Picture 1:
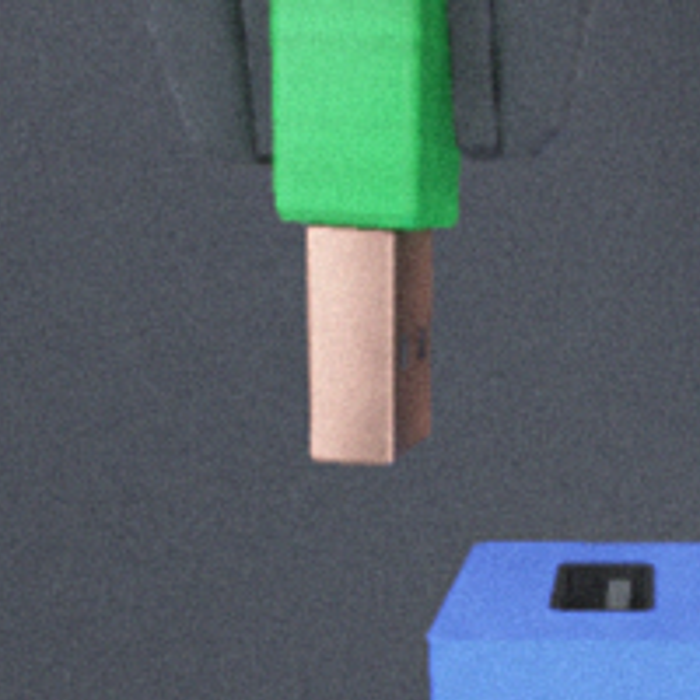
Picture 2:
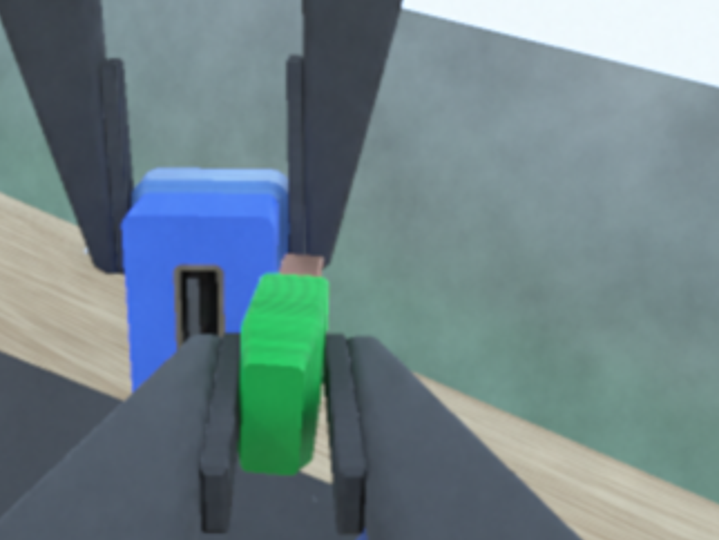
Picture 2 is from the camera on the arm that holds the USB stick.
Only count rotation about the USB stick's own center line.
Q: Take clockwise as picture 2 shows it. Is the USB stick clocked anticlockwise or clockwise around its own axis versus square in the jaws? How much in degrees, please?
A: 2.3 degrees clockwise
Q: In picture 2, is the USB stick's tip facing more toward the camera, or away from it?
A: Away
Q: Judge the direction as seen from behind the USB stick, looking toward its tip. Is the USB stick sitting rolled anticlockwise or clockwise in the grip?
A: Clockwise
